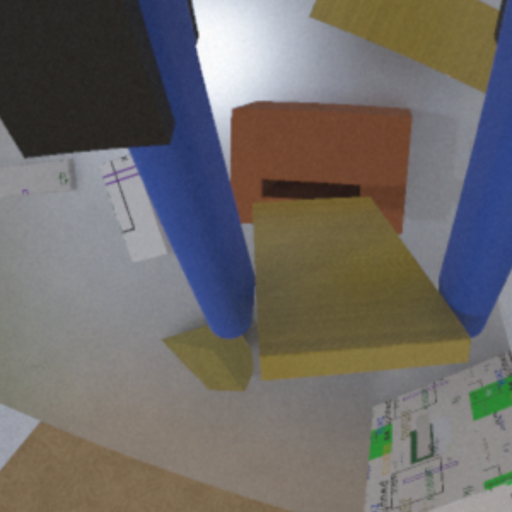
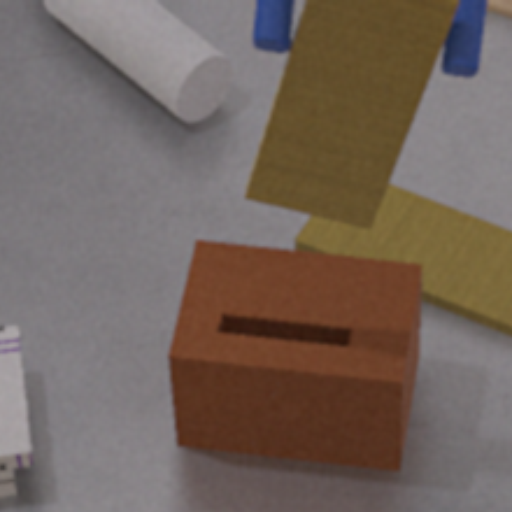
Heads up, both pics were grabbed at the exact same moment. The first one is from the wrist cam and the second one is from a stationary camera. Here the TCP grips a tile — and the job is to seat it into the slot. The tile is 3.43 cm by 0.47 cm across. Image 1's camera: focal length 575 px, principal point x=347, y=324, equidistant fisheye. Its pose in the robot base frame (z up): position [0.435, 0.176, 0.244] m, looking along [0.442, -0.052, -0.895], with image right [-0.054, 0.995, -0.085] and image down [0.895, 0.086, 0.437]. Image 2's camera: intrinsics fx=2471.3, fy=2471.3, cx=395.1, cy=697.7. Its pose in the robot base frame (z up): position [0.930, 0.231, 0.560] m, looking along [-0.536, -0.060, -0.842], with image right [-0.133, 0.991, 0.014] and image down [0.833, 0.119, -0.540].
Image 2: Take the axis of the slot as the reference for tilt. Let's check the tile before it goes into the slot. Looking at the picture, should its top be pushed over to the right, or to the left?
Left
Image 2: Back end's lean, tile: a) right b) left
a
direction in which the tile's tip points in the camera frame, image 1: [-0.16, -0.47, 0.87]
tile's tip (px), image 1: x=311, y=206
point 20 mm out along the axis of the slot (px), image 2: x=282, y=280
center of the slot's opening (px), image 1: x=310, y=191
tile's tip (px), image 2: x=308, y=208
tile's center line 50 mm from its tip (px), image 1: x=336, y=274
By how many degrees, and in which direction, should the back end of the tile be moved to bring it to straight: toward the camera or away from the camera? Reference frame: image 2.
4°, away from the camera
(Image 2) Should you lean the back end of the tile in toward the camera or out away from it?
away
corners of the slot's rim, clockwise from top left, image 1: x=261, y=179, x=360, y=185, x=359, y=203, x=261, y=197
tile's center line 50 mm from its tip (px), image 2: x=354, y=78
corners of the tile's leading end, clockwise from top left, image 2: x=245, y=185, x=372, y=216, x=370, y=230, x=243, y=199
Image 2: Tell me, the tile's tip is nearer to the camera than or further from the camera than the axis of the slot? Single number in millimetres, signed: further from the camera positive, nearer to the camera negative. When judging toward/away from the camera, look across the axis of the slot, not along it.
4.2
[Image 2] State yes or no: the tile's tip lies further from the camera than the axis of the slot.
yes
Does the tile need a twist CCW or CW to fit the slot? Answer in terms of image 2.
It needs a 3° twist CW.
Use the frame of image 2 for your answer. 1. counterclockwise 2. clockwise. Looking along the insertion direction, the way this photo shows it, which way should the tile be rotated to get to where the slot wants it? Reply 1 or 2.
2
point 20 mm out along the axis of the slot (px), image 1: x=301, y=204
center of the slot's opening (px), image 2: x=284, y=329
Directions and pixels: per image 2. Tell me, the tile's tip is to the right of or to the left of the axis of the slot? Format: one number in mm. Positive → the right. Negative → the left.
7.4
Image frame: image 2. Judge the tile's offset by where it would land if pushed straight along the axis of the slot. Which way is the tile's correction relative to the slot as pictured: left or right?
Left
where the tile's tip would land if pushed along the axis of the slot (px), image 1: x=328, y=177
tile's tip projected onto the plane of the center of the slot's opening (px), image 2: x=311, y=317
